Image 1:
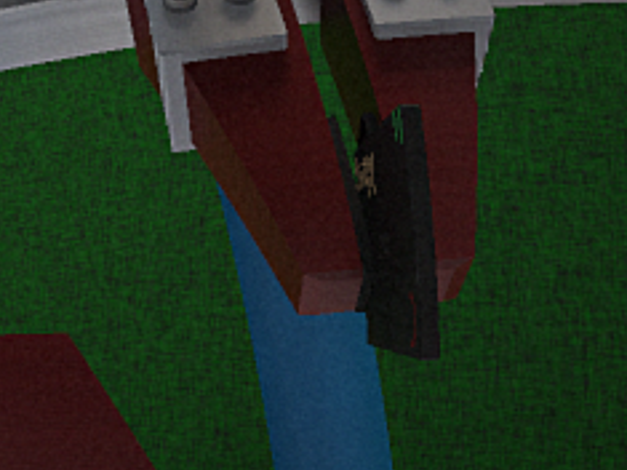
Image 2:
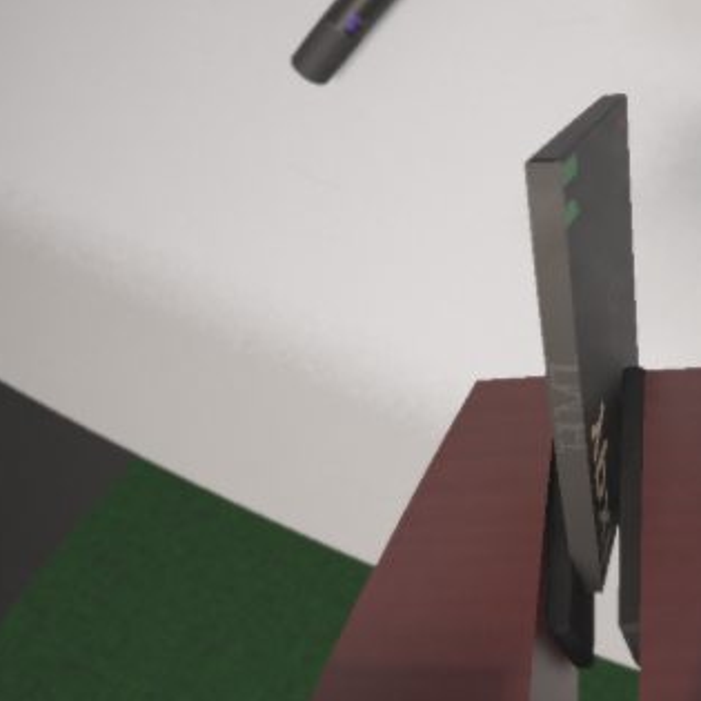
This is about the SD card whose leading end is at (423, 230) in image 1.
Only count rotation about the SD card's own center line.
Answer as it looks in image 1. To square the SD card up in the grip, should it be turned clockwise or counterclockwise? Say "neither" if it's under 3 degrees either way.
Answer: Counterclockwise

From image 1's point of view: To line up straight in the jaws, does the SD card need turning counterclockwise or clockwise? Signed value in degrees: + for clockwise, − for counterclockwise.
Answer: -4.2

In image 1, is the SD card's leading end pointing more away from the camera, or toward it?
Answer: Toward
